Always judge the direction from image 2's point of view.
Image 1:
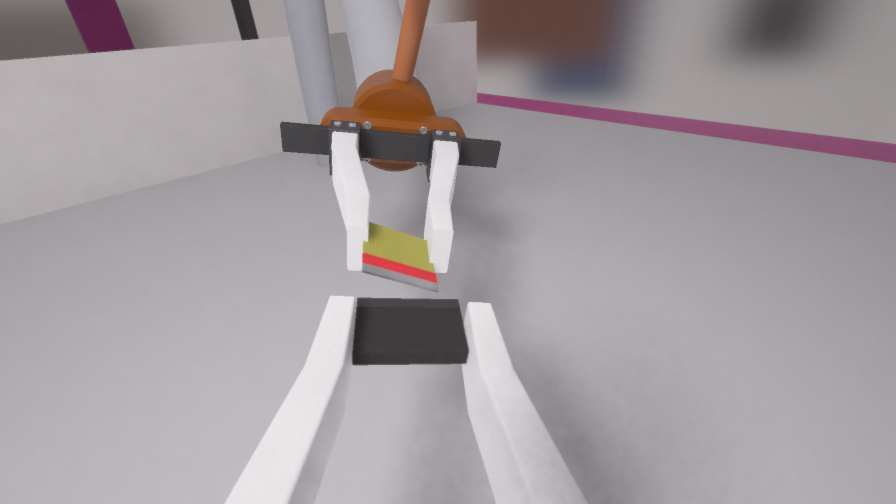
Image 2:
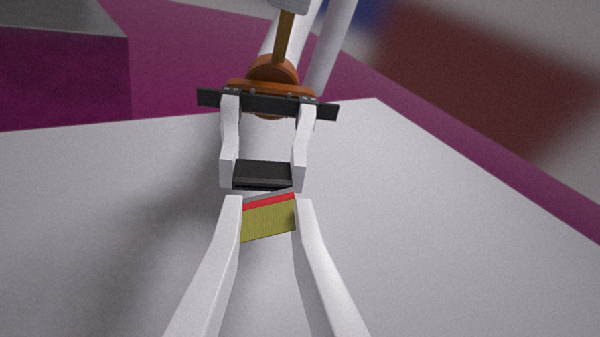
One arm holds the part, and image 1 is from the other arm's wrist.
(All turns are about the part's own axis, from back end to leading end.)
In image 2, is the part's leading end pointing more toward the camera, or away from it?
away
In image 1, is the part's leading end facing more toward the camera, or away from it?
toward
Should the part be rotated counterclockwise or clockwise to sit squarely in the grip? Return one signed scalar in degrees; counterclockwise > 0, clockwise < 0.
-19
